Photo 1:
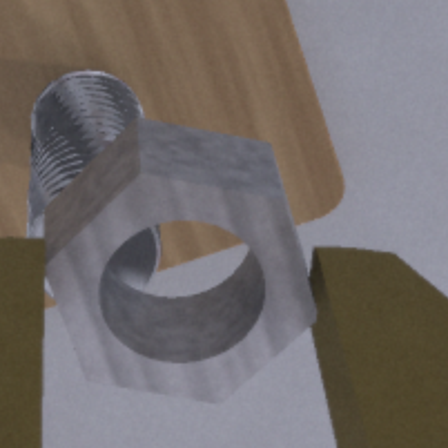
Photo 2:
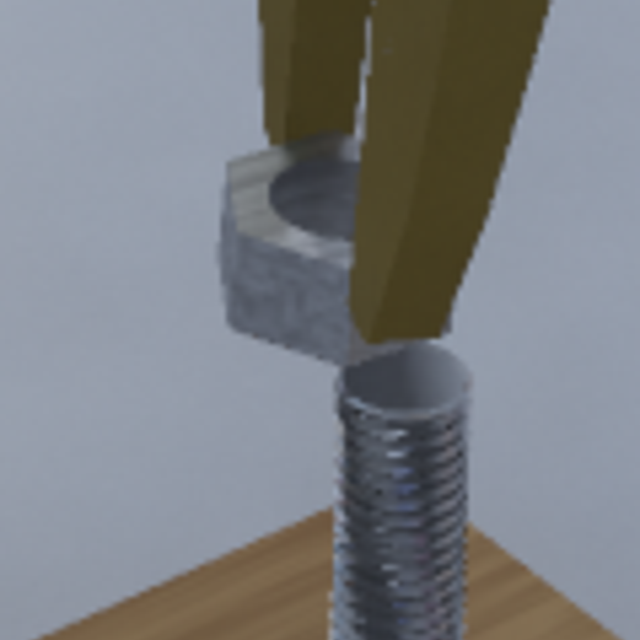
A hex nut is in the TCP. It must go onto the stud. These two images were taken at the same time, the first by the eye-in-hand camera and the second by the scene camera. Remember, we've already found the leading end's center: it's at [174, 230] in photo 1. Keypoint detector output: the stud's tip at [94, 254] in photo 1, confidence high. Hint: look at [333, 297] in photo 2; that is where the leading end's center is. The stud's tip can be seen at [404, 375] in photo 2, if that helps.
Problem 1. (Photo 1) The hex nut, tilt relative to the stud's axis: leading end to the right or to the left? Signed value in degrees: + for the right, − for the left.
0.8
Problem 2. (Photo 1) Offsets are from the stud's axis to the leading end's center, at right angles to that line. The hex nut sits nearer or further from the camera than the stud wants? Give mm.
Nearer, 3.1 mm.
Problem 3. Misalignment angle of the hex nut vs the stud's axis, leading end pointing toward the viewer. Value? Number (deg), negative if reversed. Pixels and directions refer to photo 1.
4.3
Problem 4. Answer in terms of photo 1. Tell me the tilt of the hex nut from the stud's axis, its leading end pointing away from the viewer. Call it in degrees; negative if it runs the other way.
-4.3
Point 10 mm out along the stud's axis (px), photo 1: [97, 318]
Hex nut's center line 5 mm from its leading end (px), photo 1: [178, 266]
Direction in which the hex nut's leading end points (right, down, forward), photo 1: [0.02, -0.51, 0.86]
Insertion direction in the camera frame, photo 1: [0.02, -0.44, 0.90]
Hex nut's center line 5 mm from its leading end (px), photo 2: [339, 239]
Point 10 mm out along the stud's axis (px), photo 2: [407, 261]
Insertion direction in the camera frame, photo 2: [-0.01, 0.83, 0.56]
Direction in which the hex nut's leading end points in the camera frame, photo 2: [-0.09, 0.83, 0.54]
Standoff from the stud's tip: 3.9 mm
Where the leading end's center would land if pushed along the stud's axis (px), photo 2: [332, 341]
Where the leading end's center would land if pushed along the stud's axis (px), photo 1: [171, 207]
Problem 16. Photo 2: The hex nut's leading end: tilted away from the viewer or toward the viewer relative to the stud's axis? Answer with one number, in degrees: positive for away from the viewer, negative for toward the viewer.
-1.1
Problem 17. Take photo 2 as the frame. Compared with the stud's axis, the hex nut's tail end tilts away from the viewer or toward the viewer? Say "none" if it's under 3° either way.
none
